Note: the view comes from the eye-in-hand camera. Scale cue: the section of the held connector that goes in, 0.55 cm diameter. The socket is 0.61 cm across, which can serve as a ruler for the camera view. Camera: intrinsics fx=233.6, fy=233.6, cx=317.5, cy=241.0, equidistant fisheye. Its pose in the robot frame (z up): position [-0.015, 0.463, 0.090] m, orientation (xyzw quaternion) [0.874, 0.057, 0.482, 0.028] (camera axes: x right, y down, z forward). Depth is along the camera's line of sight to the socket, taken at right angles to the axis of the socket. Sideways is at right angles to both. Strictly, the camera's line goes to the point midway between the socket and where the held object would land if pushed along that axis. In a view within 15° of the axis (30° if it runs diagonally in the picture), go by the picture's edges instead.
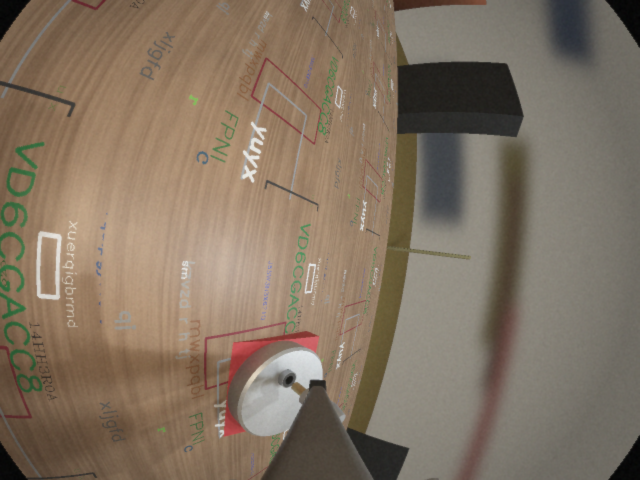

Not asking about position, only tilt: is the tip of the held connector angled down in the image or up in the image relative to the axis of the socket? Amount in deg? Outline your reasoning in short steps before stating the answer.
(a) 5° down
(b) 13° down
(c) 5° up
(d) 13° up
Tip at (294, 385)
10 mm back along its center line: (305, 394)
If it were straight, that would be at (306, 393)
The difference has a component of 1.7 px down in the image
At about 1.8 px/mm, that's 1.7 / 1.8 = 0.9 mm
Its back end leans asin(0.9 / 10) = 5° that way, so its tip points up in the image
So: c

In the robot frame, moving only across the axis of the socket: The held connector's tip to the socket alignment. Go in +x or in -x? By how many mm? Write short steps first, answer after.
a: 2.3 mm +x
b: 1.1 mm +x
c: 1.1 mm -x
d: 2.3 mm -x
Move down in the image ≈ -0.9 mm, along [-0.68, -0.72, -0.11]
Move away from the camera ≈ 0.7 mm, along [0.71, -0.69, 0.15]
x: -0.9 × -0.68 + 0.7 × 0.71 = 1.1 mm
So: b

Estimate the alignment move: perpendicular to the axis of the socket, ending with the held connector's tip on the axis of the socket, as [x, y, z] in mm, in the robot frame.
[1.1, 0.2, 0.2]

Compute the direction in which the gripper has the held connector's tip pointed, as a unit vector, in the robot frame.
[0.24, 0.05, -0.97]
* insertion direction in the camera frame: [-0.73, -0.06, 0.68]
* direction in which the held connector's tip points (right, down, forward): [-0.68, -0.13, 0.72]
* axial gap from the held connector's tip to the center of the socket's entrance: 5.3 mm
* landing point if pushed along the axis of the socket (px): (287, 380)
